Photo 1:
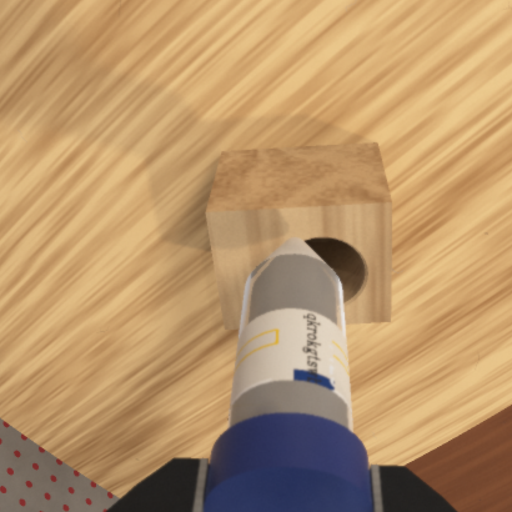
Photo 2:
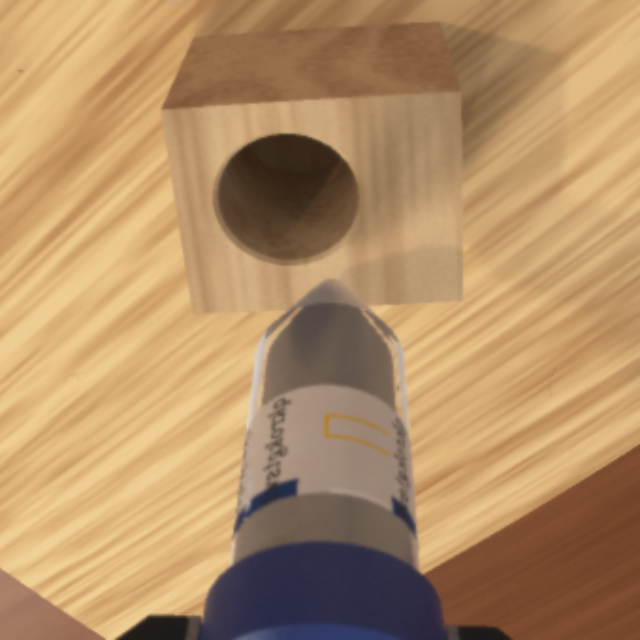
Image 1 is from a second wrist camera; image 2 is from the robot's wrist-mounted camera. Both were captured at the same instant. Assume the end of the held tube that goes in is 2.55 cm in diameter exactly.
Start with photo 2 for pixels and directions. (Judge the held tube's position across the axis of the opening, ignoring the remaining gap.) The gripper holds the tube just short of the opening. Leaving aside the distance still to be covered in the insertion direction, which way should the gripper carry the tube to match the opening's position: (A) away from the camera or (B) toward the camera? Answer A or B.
B
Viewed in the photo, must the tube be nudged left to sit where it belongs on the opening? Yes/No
Yes
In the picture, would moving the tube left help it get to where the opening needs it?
Yes
